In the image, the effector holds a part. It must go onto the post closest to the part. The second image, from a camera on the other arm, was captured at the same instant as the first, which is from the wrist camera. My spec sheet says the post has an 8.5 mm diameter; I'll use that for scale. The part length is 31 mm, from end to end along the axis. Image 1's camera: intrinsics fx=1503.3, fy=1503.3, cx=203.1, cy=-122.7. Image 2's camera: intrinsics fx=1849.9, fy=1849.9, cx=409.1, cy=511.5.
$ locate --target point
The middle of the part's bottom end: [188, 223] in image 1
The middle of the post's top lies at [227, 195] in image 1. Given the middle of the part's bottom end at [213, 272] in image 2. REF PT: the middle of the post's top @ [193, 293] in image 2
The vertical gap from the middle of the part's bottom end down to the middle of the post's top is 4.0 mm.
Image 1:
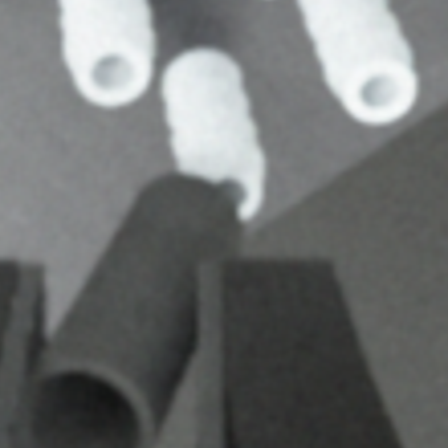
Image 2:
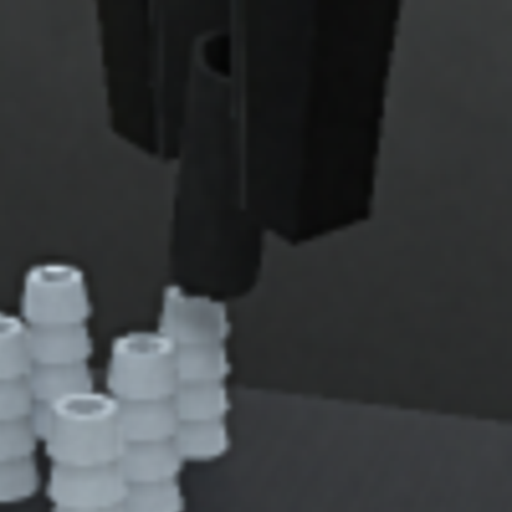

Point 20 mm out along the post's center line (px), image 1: [257, 334]
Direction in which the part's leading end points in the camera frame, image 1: [0.24, -0.27, 0.93]
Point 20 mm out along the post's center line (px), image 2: [192, 134]
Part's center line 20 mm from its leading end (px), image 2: [231, 138]
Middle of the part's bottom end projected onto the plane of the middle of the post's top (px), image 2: [213, 303]
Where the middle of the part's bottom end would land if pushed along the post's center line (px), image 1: [183, 198]
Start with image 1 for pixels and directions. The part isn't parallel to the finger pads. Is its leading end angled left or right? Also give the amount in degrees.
Right, 13°
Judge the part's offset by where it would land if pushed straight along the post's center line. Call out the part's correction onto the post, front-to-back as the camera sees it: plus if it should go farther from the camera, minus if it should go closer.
+0.8 mm
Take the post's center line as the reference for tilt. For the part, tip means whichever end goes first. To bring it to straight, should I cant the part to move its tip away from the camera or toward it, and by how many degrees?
Tip toward the camera, 11°
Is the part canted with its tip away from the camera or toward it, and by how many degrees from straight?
Tip away from the camera, 11°
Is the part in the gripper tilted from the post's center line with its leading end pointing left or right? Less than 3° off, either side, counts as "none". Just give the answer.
Right
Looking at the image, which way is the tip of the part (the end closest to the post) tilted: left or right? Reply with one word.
right
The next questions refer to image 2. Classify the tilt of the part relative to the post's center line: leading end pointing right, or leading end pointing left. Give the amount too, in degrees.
Left, 6°
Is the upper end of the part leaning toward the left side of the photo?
No
